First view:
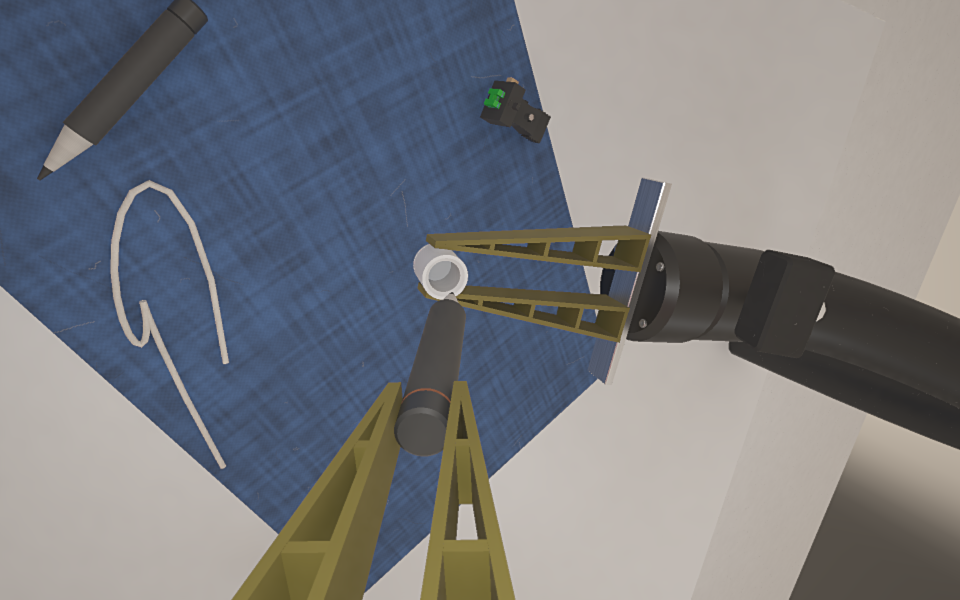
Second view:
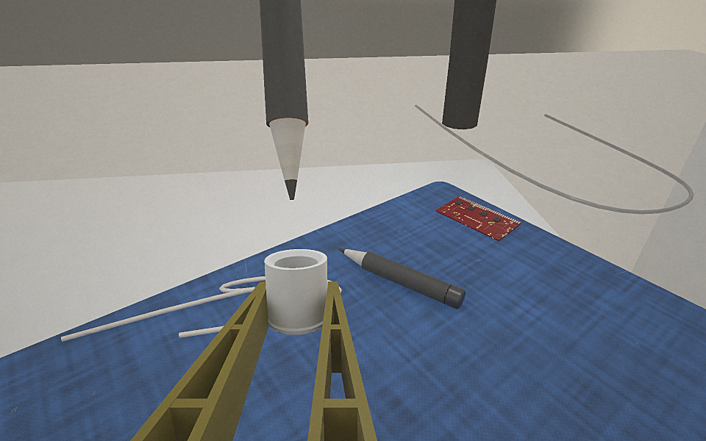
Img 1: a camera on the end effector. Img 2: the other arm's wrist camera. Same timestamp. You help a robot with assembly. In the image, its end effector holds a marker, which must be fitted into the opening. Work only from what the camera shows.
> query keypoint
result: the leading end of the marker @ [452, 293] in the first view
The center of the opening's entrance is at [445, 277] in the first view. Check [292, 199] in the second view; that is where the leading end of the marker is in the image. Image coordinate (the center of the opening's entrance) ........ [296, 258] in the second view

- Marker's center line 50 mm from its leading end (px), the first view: [441, 342]
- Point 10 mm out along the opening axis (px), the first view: [450, 284]
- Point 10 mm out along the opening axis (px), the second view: [295, 231]
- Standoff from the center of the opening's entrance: 21 mm
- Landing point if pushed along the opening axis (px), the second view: [294, 257]
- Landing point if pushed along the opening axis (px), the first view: [441, 279]

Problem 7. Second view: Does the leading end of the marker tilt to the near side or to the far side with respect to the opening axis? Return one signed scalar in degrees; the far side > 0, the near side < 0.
-18.0

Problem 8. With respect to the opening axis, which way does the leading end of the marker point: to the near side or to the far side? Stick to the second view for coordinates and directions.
Near side

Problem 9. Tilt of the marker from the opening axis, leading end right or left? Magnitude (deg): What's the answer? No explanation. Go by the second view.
Right, 1.2°

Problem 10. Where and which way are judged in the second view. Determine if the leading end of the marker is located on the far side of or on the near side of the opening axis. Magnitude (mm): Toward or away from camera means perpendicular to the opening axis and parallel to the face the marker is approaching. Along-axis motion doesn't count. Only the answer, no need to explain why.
Far side, 2 mm

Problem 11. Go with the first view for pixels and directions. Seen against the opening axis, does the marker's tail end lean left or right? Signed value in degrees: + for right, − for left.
-18.1

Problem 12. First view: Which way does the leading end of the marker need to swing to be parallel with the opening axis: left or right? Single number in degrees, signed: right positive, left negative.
-18.1

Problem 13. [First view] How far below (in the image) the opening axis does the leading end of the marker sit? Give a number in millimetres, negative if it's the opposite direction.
+1
